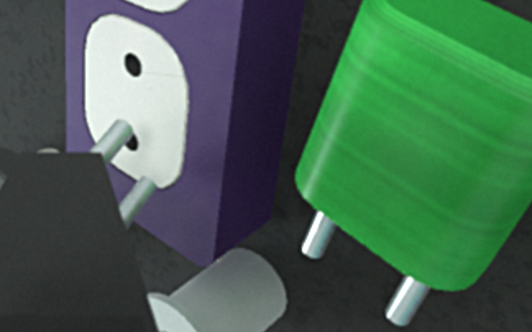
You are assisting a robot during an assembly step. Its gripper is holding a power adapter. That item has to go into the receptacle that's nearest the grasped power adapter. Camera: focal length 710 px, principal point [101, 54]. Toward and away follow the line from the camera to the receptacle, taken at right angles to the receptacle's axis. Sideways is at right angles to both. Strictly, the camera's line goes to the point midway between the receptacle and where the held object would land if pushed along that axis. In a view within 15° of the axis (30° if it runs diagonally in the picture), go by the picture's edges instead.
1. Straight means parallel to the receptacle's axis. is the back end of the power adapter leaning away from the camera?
yes
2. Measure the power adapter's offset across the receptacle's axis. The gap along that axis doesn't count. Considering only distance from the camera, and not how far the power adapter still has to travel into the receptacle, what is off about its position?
It is too close to the camera
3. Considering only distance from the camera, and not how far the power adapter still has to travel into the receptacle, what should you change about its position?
Move it farther from the camera
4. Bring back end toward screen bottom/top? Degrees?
Toward screen top, 21.2°
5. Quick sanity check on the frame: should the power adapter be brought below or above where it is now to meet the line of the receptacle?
Above
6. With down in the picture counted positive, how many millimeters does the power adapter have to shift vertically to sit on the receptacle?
-10 mm
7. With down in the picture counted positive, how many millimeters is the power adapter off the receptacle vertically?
10 mm
